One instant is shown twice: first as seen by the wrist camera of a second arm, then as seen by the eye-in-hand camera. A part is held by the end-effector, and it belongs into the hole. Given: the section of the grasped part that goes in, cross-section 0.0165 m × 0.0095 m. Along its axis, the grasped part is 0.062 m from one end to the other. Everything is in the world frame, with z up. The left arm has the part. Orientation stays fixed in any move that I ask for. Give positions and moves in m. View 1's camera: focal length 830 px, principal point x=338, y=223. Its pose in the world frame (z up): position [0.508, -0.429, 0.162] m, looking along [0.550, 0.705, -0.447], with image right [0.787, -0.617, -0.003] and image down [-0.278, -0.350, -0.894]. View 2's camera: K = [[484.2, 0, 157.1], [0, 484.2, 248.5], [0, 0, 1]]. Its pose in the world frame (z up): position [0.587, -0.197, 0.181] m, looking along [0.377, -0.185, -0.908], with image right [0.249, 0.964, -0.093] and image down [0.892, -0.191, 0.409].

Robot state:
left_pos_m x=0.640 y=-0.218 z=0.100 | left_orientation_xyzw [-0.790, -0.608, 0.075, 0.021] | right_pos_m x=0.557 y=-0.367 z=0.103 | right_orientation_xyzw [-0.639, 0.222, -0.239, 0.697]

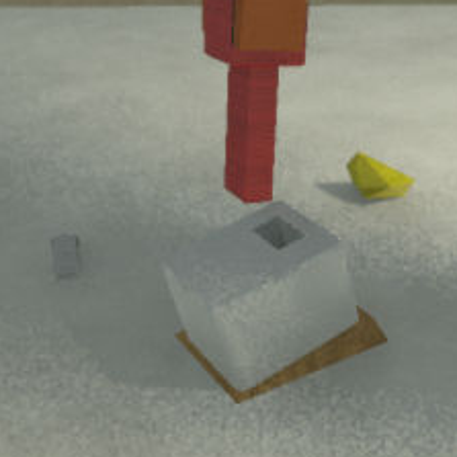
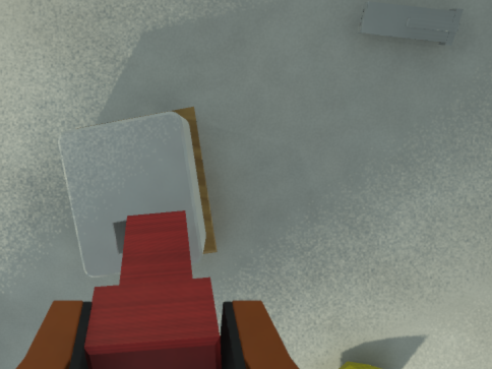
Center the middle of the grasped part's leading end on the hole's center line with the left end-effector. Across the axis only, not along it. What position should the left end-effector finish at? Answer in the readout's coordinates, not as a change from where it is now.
x=0.643 y=-0.226 z=0.101
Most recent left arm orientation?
[-0.790, -0.608, 0.075, 0.021]
